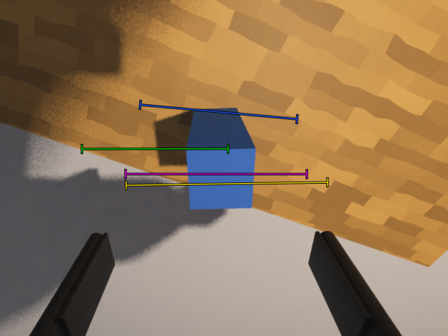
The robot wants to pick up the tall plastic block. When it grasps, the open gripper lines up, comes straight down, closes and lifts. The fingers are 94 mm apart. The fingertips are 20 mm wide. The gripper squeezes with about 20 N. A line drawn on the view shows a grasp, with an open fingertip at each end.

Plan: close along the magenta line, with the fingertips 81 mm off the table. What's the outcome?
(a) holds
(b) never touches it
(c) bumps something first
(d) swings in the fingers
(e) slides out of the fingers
a
